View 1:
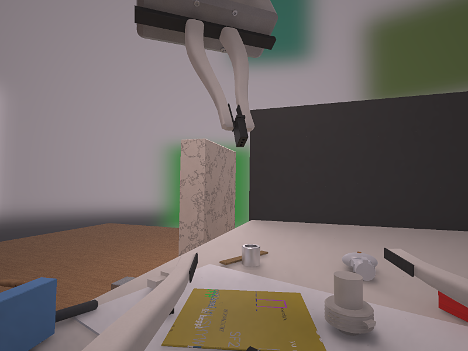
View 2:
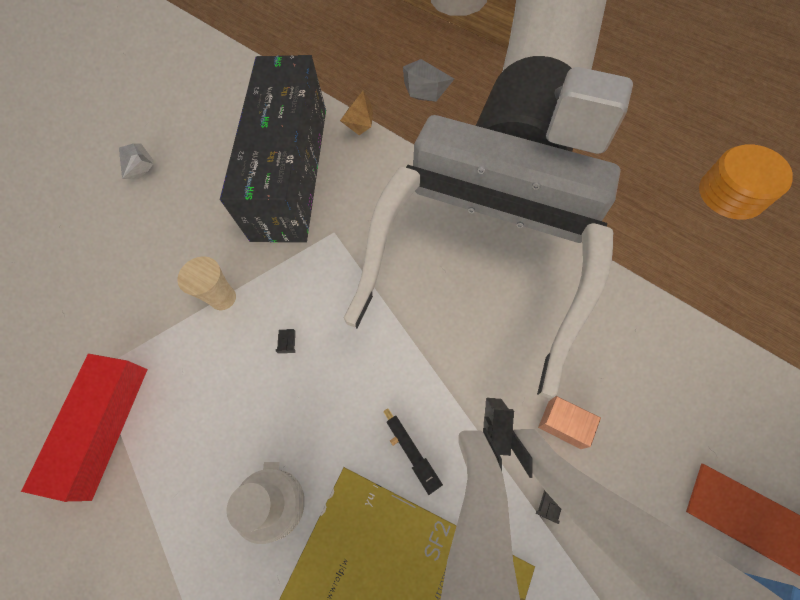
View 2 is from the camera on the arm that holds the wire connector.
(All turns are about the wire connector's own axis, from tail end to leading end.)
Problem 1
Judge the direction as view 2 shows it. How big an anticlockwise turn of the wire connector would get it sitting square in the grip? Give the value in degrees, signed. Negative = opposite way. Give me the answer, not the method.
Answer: 6
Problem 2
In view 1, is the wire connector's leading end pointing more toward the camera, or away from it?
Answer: toward
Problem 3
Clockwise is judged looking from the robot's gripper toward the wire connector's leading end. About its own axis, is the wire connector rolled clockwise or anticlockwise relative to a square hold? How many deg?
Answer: clockwise, 6°
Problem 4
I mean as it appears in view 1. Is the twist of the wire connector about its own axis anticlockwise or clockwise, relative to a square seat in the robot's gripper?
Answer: anticlockwise
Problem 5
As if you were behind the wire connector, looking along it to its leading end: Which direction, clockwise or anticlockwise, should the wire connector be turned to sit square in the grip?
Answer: anticlockwise
